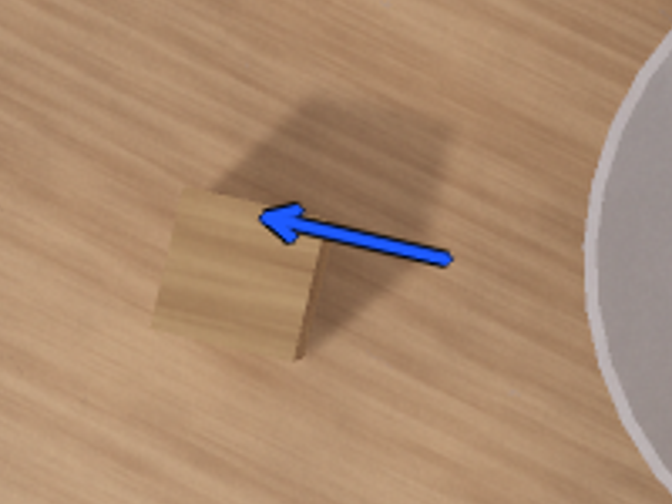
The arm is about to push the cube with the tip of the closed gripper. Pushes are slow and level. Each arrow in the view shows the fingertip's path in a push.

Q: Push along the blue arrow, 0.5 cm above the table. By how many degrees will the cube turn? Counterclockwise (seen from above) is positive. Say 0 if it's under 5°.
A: 32
